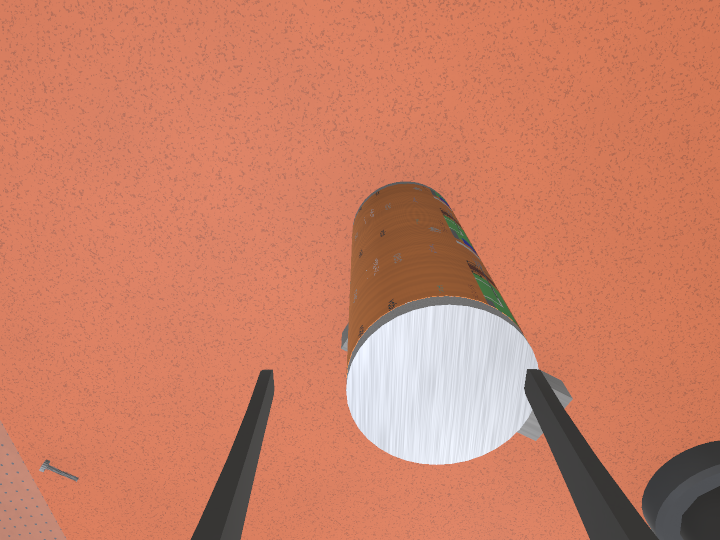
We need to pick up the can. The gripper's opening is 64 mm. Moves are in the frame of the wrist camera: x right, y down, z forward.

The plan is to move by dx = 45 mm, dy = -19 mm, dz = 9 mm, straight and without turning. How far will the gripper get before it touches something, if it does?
About 25 mm
